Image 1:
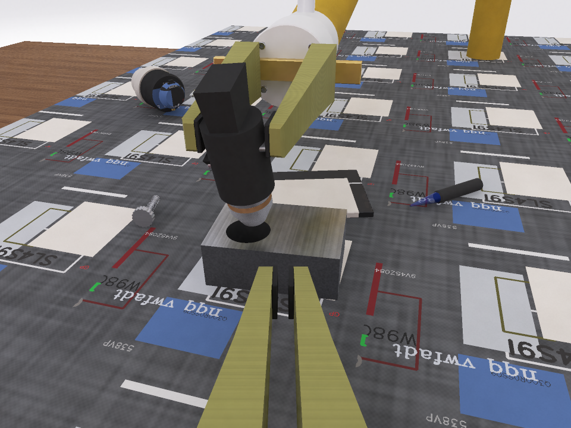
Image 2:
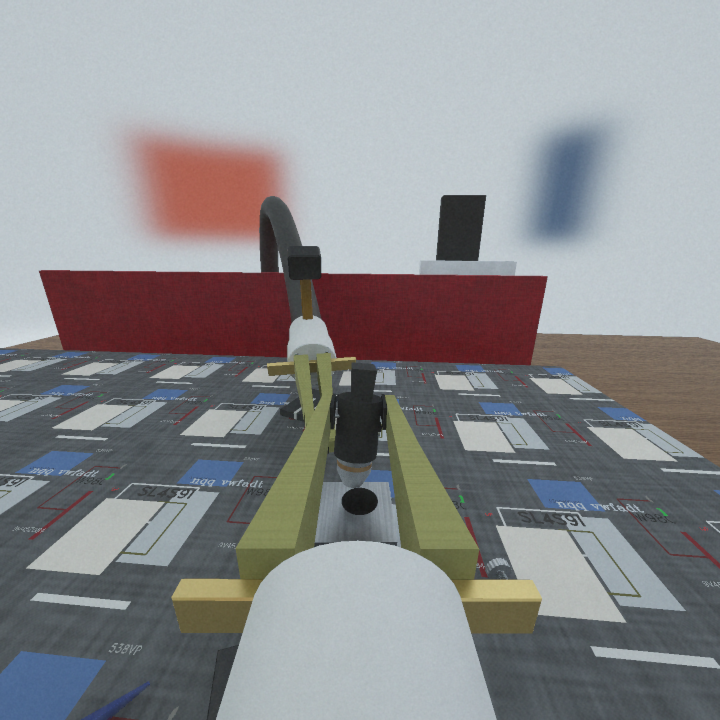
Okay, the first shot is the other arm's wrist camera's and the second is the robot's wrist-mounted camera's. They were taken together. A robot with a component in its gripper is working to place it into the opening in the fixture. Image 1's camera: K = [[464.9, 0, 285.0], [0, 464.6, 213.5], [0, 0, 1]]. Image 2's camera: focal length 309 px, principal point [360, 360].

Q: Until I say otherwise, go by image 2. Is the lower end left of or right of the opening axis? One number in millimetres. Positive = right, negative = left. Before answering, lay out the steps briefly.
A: Lower end at [352, 482], opening at [359, 500]
Gap along the axis ≈ 11.3 mm
Pushed straight in, it lands at [352, 495]
Its miss has a component of 7.2 px left
Scale that way ≈ 1.46 px/mm
Offset = 7.2 / 1.46 = 4.9 mm
=> -4.9
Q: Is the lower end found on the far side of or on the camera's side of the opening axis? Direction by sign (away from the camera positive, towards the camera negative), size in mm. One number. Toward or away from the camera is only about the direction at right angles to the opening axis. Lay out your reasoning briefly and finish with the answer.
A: Image 2: lower end at [352, 482], opening at [359, 500]
Image 1: lower end at [254, 217], opening at [248, 230]
Let g be the gap along the axis, d the offset away from image 2's camera, and s the offset to the right in image 2
s ≈ -4.9 mm
In image 2 it looks 11.2 mm out along the axis: 0.73 g + 0.68 d + 0.01 s = 11.2
In image 1 it looks 6.5 mm out along the axis: 0.84 g - 0.52 d + 0.16 s = 6.5
Solving: g = 11.4 mm, d = 4.3 mm
=> 4.3
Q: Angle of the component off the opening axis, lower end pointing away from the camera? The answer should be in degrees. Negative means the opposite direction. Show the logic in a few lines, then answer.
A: If it were straight, the component would be seen about 50° from end-on
It's seen about 61° from end-on
Its rear end leans 61 - 50 = 11° away from the camera, so its lower end points towards the camera
=> -11
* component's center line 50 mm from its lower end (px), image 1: [234, 138]
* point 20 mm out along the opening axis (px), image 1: [246, 199]
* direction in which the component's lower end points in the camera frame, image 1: [0.13, 0.75, 0.65]
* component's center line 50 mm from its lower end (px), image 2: [359, 411]
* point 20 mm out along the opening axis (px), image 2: [359, 476]
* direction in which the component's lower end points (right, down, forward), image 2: [-0.09, 0.99, 0.13]
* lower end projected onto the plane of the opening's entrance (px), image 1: [254, 235]
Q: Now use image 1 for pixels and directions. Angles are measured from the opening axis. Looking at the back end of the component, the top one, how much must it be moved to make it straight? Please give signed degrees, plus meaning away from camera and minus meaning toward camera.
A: +9°
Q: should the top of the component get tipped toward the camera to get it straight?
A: no
